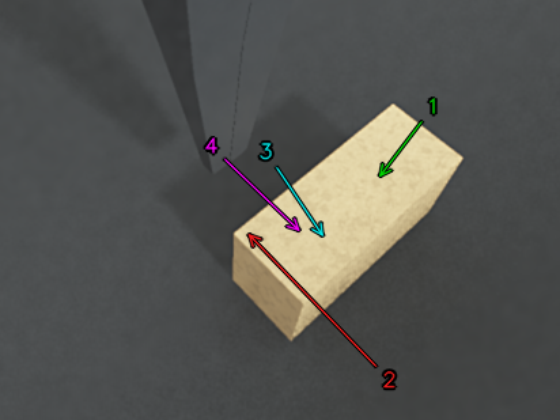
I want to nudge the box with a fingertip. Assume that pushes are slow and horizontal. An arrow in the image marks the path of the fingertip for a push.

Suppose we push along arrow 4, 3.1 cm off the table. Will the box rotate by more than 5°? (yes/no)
yes
